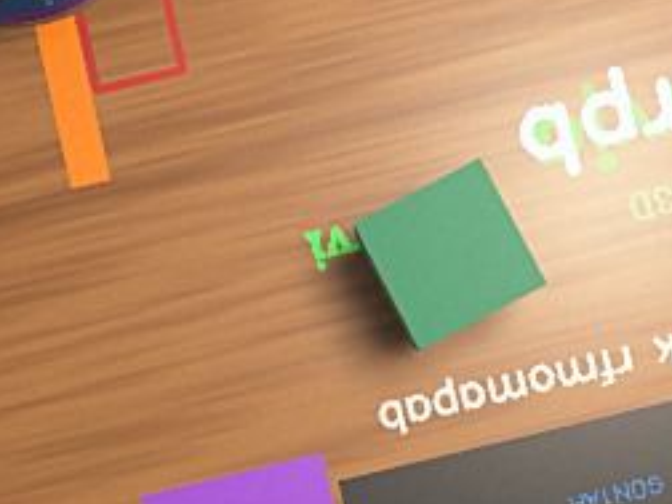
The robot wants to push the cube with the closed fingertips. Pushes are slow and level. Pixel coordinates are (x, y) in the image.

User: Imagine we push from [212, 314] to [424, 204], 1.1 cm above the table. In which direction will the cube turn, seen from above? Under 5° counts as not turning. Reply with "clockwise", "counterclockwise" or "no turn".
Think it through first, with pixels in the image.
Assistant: In the image, it goes mostly right.
The center of mass is at [444, 259].
The push's line passes above the center of mass.
Pushing right, above the center of mass, turns it clockwise.
Answer: clockwise
